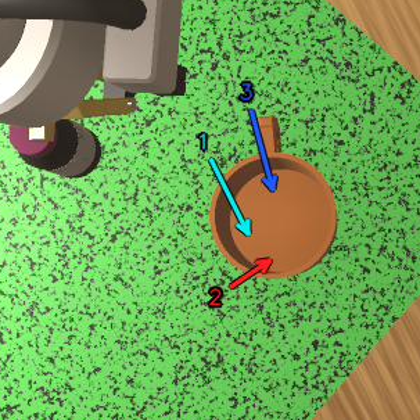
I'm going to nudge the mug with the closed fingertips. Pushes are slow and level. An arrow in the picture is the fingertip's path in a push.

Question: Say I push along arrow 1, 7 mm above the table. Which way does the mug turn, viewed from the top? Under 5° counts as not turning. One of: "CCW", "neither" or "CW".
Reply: CCW

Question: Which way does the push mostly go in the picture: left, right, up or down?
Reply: down
